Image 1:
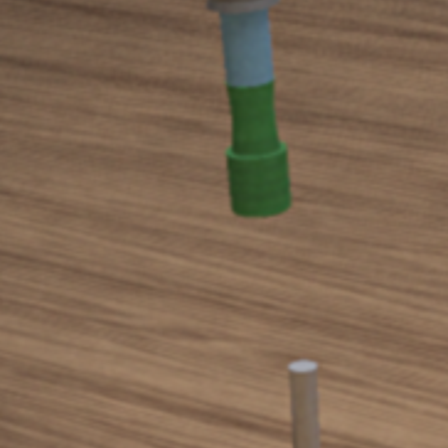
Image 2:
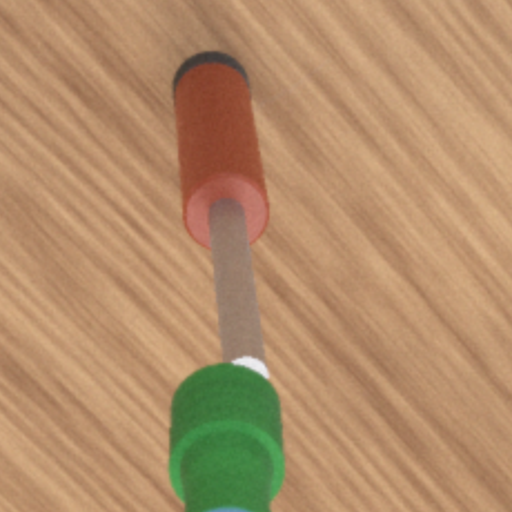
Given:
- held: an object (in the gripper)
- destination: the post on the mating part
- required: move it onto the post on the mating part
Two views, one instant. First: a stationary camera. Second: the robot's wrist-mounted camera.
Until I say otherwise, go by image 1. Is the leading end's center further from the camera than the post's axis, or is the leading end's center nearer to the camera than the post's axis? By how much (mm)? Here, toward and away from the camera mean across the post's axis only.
11 mm further
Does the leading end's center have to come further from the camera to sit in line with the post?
no
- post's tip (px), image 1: [302, 366]
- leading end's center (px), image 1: [261, 208]
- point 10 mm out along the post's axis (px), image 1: [300, 319]
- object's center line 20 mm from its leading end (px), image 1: [252, 112]
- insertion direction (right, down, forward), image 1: [0.06, 0.90, 0.42]
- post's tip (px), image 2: [246, 376]
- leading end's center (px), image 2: [225, 409]
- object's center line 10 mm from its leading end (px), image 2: [226, 457]
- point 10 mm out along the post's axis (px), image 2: [250, 416]
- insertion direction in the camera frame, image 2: [-0.05, -0.47, 0.88]
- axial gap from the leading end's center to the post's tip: 30 mm
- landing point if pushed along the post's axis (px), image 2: [213, 289]
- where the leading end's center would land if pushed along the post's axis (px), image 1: [268, 346]
